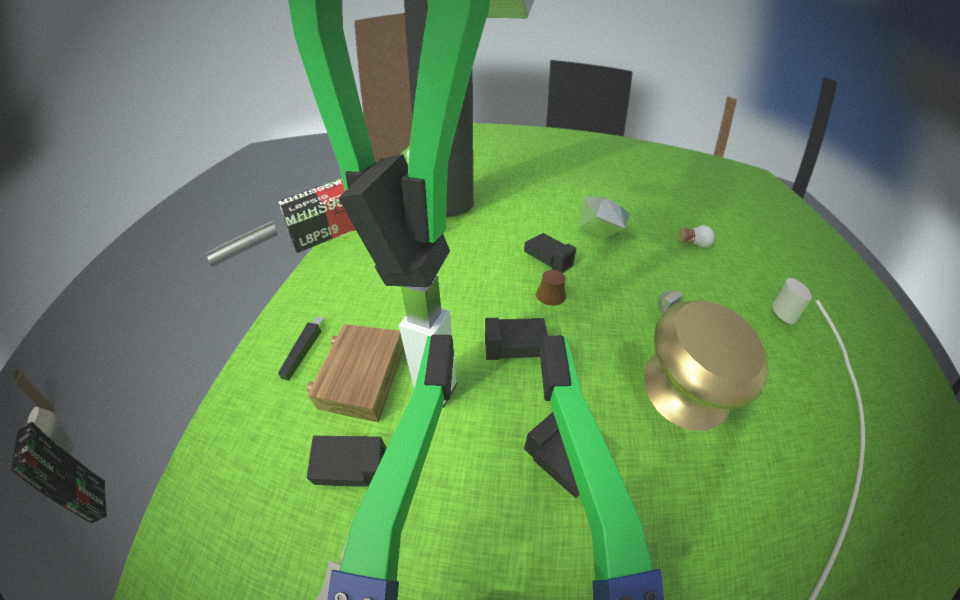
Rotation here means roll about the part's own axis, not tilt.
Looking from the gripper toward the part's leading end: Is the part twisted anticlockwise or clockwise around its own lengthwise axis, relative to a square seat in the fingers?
anticlockwise
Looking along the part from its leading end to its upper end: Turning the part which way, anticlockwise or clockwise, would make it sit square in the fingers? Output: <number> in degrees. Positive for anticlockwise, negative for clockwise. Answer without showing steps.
3.7
